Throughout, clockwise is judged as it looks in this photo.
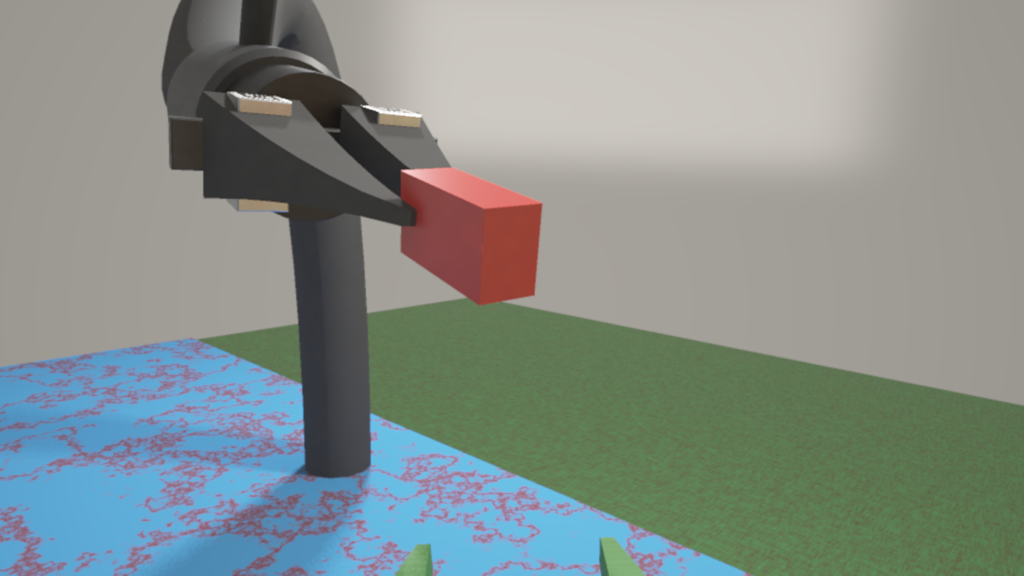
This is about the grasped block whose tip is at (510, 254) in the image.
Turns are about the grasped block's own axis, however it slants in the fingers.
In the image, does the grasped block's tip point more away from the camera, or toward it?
Toward
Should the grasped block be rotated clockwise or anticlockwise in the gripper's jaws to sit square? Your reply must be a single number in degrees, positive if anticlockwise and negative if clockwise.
-5
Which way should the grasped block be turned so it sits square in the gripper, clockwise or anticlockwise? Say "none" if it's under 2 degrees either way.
Clockwise
